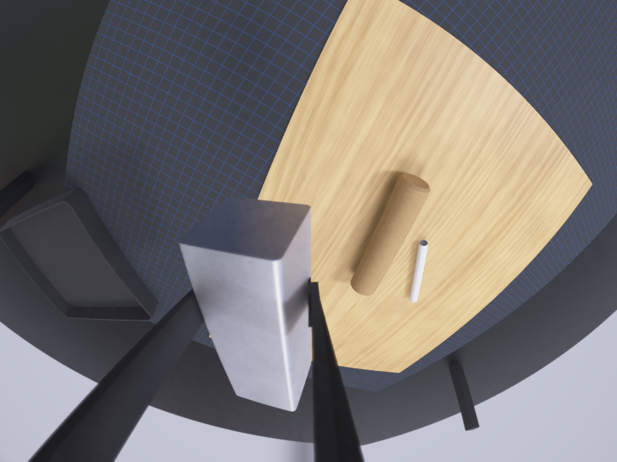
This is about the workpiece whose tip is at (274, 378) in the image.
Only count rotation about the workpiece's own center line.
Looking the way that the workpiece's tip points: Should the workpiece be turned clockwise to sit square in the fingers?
no
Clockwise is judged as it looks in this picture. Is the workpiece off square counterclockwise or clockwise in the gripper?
clockwise
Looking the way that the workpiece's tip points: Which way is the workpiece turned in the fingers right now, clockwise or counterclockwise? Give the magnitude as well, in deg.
15° clockwise
